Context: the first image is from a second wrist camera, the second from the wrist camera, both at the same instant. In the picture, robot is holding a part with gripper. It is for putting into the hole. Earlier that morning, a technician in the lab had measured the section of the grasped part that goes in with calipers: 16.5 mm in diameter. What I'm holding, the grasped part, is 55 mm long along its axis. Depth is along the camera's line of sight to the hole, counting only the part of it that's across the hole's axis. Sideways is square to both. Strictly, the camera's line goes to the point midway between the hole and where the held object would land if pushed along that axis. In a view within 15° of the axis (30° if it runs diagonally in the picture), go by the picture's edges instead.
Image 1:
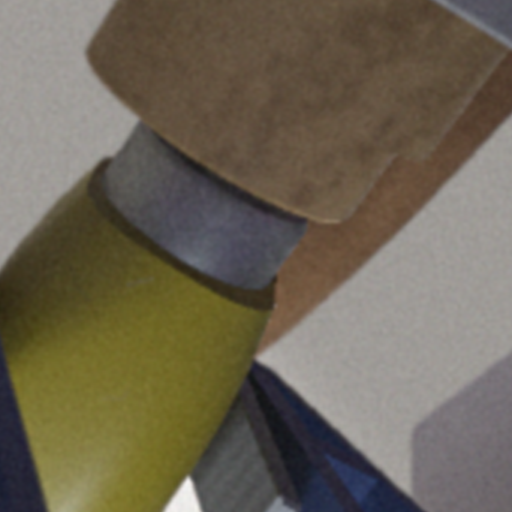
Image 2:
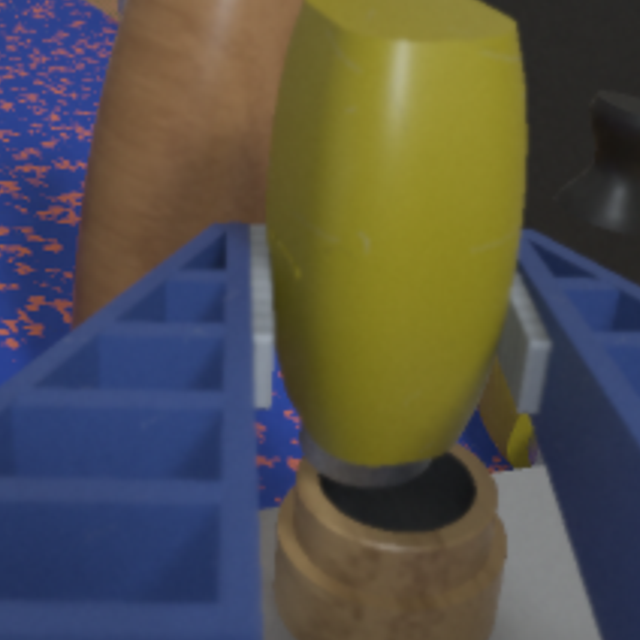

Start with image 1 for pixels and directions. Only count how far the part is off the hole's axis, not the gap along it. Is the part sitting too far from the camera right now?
Yes

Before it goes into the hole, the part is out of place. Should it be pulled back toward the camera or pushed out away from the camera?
Pulled back

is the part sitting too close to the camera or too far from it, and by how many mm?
too far from the camera, 4.1 mm

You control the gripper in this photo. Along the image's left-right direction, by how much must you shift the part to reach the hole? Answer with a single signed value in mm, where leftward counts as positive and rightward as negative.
+2.4 mm
